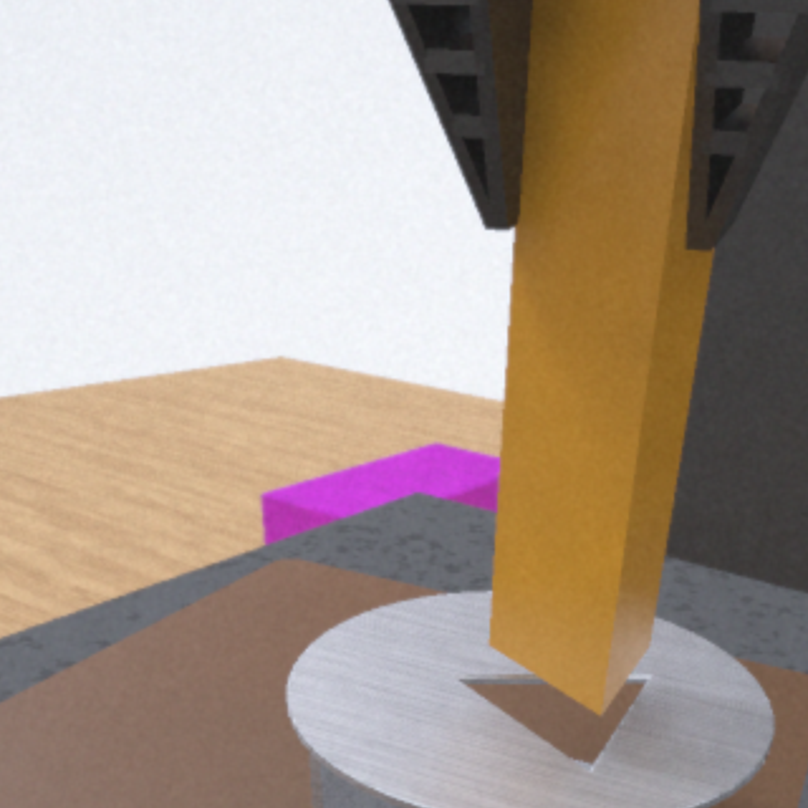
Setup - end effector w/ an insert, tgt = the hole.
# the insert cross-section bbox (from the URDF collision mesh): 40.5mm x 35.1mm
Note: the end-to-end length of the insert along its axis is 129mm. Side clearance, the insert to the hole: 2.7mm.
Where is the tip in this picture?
(579,667)
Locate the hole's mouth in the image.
(565,703)
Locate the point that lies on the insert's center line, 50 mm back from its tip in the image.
(605,449)
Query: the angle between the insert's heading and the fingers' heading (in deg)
14°
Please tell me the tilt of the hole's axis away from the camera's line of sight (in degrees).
61°
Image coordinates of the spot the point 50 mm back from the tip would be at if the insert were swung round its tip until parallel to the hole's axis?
(604,449)
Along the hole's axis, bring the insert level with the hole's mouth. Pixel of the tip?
(575,705)
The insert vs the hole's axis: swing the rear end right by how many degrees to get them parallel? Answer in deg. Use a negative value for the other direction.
0
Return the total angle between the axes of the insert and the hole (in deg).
0°
